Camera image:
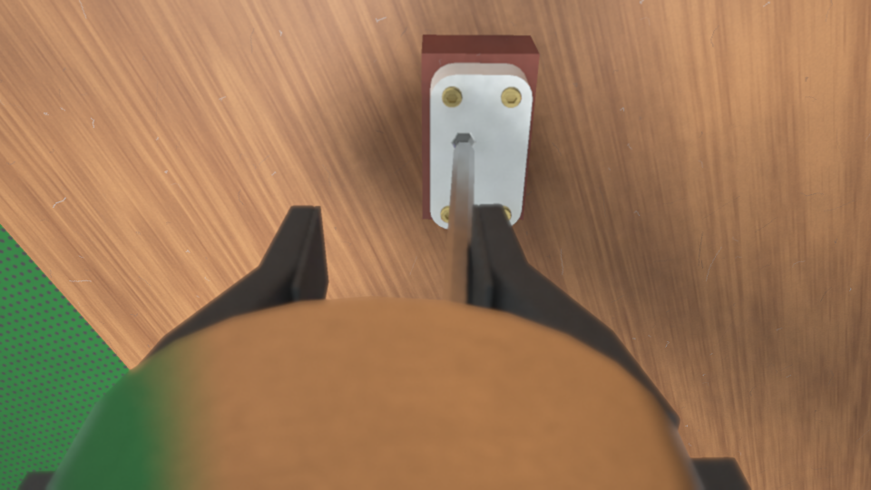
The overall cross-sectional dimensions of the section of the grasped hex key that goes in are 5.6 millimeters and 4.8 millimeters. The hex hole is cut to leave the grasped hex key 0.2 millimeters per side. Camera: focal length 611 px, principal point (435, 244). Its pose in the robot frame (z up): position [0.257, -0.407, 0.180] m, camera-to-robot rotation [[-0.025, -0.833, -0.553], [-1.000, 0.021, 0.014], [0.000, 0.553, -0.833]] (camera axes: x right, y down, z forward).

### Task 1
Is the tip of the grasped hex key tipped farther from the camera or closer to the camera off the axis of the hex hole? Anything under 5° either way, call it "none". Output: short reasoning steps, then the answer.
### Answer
If it were straight, the grasped hex key would be seen about 25° from end-on
It's seen about 26° from end-on
Its tail end leans 26 - 25 = 1° farther from the camera, so its tip points closer to the camera
So: none

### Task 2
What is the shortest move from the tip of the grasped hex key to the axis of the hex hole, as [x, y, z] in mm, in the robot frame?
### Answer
[0.9, 0.0, 0.0]

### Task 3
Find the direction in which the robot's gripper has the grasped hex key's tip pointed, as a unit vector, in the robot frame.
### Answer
[0.03, -0.06, -1.00]

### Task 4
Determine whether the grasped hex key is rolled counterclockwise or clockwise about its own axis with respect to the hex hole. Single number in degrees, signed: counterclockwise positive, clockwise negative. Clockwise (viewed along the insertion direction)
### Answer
0

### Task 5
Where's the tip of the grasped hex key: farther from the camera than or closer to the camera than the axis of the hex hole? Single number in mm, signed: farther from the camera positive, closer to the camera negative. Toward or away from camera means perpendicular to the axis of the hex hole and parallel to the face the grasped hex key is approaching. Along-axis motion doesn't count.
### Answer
0.9

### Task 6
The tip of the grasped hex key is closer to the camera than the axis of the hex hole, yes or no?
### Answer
no

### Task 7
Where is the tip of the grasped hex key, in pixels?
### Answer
(464, 150)

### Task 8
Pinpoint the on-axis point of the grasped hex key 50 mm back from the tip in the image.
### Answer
(459, 263)

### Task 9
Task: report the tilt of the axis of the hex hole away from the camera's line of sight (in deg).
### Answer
24°

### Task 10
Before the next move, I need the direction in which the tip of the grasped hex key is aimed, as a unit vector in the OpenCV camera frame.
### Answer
[0.06, -0.58, 0.82]

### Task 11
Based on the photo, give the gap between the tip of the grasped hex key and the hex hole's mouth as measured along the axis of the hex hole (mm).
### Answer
2.9 mm

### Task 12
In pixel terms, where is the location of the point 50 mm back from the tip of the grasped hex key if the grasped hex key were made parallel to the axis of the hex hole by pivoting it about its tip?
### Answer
(474, 257)

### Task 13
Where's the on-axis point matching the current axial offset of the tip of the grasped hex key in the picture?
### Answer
(464, 147)

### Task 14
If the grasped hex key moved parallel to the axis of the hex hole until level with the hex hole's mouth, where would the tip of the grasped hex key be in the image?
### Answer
(463, 145)
